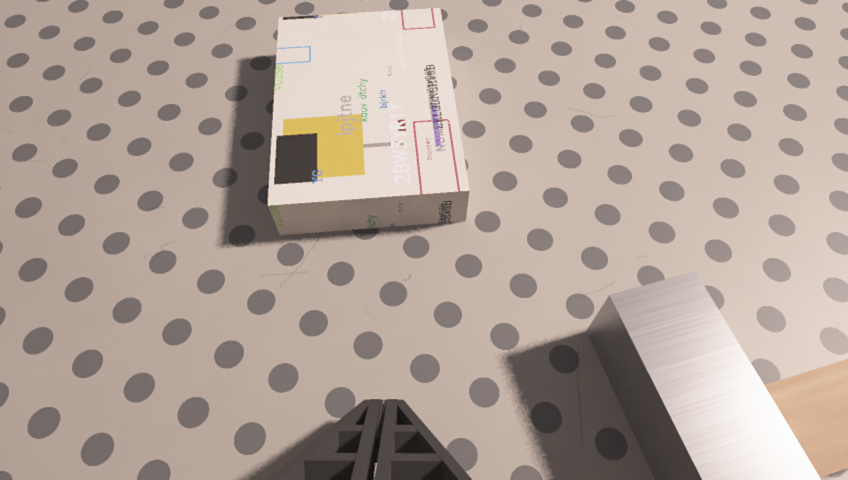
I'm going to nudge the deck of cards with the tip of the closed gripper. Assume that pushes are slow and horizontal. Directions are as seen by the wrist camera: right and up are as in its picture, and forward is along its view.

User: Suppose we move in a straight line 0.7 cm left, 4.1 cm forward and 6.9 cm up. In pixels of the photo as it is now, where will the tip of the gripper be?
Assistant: (372, 156)

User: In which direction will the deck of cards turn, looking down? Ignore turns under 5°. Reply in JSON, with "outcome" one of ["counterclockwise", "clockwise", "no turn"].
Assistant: {"outcome": "no turn"}
